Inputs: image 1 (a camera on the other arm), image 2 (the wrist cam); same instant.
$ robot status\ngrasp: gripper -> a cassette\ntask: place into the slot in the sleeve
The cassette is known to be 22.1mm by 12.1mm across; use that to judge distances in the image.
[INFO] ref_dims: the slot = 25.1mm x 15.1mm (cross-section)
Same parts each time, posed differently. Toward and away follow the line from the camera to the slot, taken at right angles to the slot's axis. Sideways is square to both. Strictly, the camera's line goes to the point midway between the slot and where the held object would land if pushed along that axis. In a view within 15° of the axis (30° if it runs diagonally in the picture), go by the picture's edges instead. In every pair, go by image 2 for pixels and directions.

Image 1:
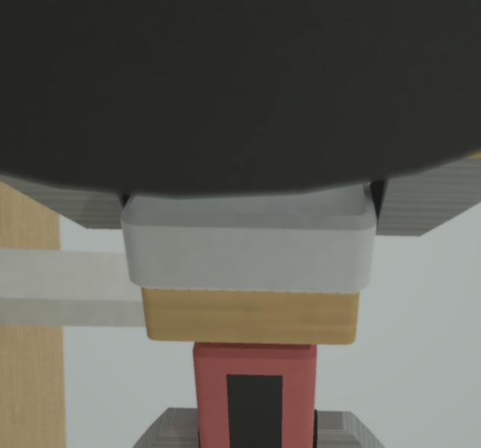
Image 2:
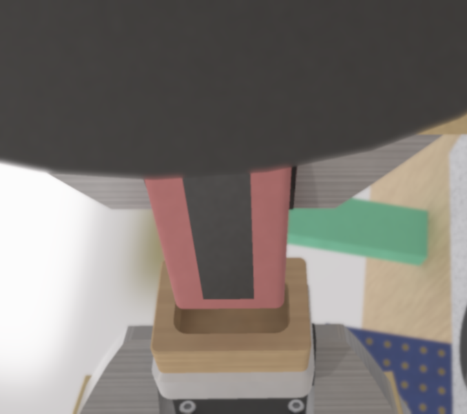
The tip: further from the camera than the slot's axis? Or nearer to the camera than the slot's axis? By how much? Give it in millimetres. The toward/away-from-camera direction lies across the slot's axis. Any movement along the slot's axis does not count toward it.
0.0 mm
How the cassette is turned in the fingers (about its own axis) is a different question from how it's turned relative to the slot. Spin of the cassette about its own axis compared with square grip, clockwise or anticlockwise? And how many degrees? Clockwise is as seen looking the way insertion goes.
0°
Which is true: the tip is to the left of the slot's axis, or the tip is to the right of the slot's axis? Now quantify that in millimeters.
0.0 mm
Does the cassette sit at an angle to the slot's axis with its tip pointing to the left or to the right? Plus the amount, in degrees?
0°
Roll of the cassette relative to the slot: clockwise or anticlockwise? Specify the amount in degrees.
0°
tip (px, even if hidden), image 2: (230, 285)
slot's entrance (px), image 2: (232, 301)

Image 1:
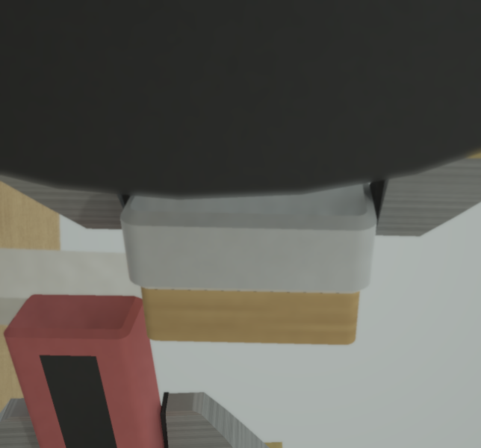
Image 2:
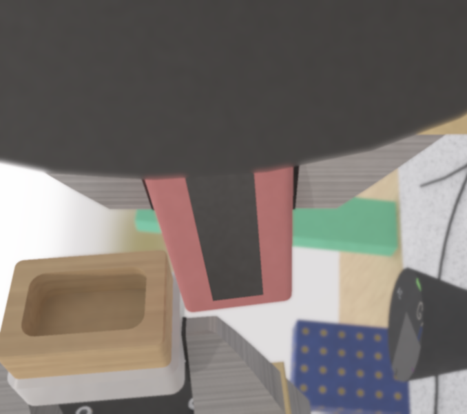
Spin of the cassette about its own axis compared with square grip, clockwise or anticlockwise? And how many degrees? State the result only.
6° anticlockwise
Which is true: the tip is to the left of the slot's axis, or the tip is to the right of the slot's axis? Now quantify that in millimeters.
31.0 mm right
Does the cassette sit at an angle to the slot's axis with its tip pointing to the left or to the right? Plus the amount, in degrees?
2° right
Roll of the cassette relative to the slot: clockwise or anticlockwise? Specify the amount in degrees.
2° anticlockwise
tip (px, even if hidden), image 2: (237, 284)
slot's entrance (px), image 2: (85, 300)

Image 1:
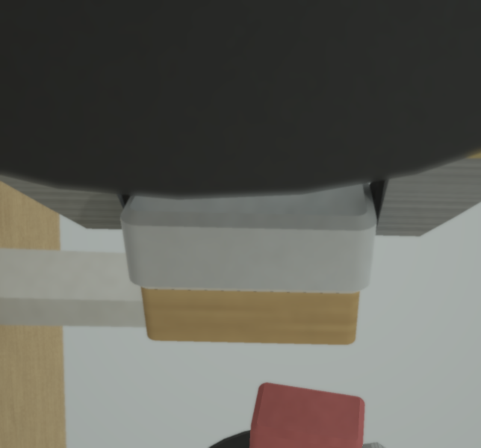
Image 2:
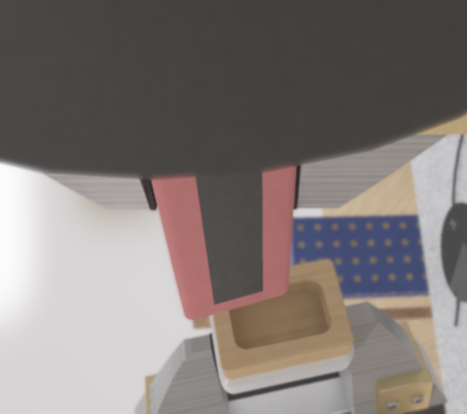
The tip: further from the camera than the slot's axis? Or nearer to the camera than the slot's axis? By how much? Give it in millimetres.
1.2 mm nearer
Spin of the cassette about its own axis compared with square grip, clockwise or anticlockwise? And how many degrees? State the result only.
17° anticlockwise
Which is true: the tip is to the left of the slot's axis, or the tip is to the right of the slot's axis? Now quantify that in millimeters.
10.3 mm left
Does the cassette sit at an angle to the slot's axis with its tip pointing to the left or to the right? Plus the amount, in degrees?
2° left
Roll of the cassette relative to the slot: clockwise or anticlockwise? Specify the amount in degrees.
6° anticlockwise
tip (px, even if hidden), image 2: (231, 285)
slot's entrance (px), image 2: (279, 312)

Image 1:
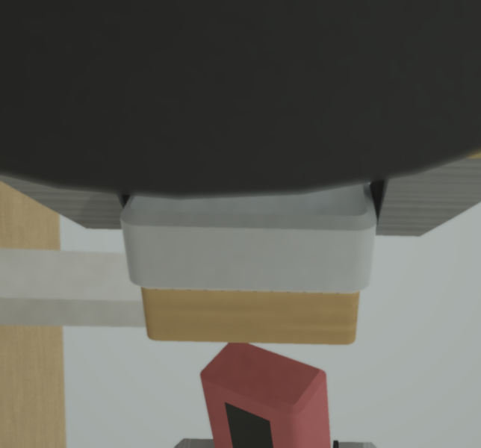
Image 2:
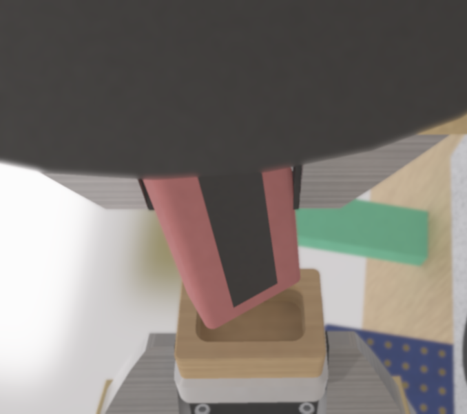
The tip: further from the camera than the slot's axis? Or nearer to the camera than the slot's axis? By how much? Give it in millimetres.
1.9 mm nearer
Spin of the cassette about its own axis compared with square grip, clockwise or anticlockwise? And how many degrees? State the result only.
30° anticlockwise
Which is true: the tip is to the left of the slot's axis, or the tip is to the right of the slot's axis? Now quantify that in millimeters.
1.2 mm left
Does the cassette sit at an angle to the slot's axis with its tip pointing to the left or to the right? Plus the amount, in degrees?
5° right
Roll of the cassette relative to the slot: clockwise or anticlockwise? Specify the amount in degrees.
30° anticlockwise
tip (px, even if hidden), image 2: (244, 286)
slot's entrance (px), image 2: (250, 311)

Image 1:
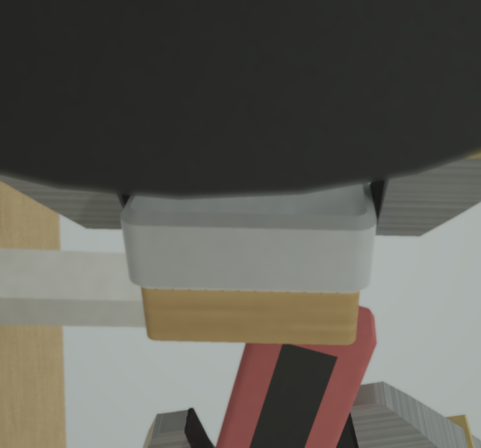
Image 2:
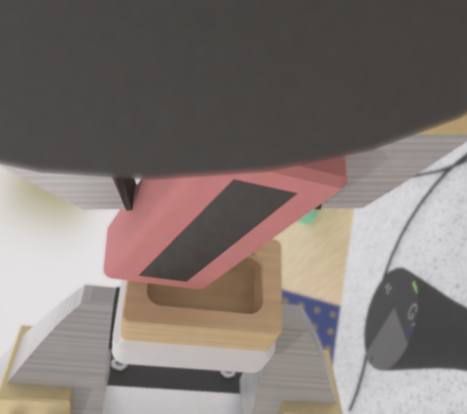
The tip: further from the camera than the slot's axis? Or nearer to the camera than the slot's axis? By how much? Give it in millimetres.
0.0 mm
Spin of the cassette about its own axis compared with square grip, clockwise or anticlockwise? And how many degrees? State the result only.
1° anticlockwise
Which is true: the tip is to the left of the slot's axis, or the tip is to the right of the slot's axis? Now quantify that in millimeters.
11.5 mm left
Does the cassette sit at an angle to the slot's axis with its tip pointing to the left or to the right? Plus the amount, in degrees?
15° left
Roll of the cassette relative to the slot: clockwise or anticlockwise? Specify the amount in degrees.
4° anticlockwise
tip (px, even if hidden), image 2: (156, 258)
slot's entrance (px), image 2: (207, 277)

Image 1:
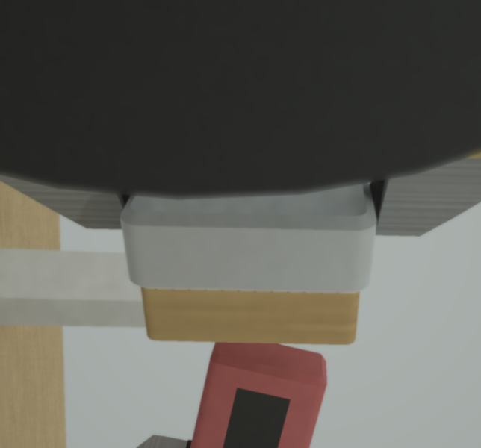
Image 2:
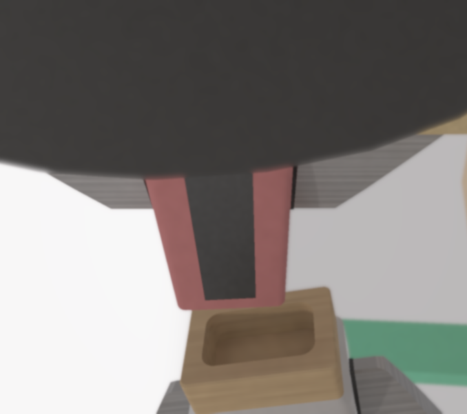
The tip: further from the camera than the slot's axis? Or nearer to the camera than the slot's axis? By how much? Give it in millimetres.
2.3 mm further
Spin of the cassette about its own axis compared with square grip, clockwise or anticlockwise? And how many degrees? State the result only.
3° anticlockwise
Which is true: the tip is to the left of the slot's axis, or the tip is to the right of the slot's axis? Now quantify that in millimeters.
2.2 mm left
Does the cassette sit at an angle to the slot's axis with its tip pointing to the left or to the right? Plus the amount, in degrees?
7° left
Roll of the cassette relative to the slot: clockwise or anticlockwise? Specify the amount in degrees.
3° anticlockwise
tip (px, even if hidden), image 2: (231, 285)
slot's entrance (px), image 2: (258, 332)
